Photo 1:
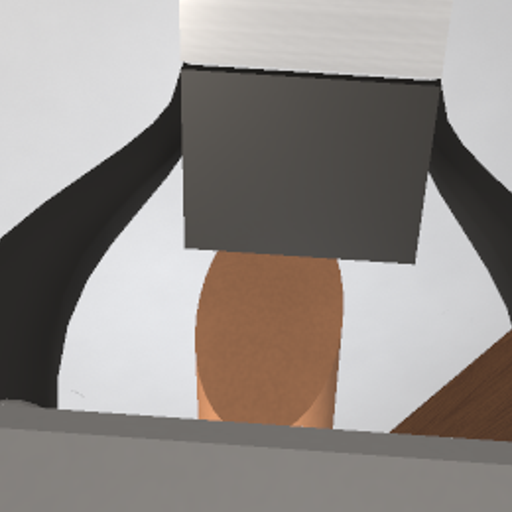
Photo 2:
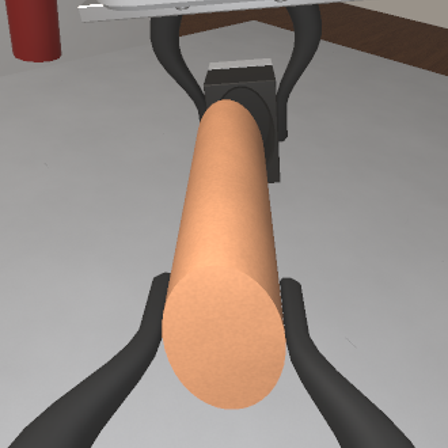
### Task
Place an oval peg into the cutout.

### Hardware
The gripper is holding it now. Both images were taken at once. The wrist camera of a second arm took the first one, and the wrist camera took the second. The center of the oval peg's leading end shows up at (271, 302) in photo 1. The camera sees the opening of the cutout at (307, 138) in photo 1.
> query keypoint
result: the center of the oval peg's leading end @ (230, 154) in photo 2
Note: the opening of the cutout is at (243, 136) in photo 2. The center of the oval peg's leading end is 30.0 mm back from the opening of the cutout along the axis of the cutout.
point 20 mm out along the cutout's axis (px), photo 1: (301, 234)
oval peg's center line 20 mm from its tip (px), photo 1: (269, 377)
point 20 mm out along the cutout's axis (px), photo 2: (243, 155)
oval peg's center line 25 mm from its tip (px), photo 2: (229, 188)
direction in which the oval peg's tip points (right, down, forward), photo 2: [-0.01, -0.50, 0.86]
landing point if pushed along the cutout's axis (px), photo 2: (232, 126)
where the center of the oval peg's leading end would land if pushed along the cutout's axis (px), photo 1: (277, 158)
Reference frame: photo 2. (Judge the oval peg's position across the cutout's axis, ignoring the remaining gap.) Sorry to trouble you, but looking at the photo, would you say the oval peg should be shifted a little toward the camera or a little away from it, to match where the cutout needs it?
away
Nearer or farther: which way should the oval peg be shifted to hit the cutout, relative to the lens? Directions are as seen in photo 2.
Farther
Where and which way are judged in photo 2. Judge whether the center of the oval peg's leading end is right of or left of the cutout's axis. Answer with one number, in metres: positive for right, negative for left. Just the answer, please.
-0.005
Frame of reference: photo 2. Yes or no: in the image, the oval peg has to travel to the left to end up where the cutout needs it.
No
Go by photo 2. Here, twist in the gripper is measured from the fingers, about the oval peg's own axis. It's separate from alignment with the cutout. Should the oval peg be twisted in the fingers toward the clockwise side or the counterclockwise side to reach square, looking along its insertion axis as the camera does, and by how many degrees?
the clockwise side, 9 degrees
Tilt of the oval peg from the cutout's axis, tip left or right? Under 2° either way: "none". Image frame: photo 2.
none
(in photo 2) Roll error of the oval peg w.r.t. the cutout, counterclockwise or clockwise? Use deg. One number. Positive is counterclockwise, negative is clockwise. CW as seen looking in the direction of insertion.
1
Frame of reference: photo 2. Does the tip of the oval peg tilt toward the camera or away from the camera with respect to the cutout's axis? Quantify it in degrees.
3° toward
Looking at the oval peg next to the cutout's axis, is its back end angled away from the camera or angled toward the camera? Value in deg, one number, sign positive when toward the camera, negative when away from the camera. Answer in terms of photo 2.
-3
